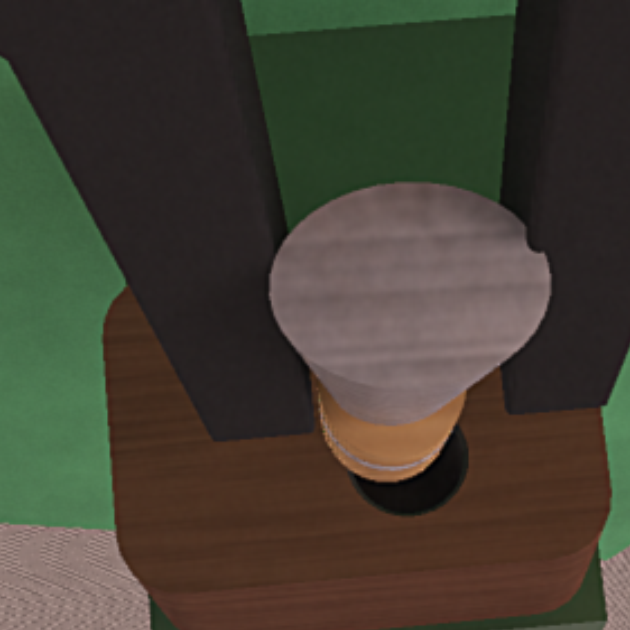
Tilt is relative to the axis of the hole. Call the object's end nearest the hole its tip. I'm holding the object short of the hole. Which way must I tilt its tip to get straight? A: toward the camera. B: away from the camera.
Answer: A
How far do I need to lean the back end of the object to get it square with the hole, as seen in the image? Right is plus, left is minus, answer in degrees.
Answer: -3.5°
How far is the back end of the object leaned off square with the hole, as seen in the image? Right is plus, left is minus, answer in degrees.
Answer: 3.5°
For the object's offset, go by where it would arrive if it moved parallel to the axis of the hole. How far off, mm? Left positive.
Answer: 2.4 mm
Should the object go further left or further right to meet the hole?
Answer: right
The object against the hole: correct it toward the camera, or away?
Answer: away
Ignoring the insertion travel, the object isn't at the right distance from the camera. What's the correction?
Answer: Move it farther from the camera.
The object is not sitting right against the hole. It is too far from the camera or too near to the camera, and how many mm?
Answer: Too near to the camera, by 5.5 mm.
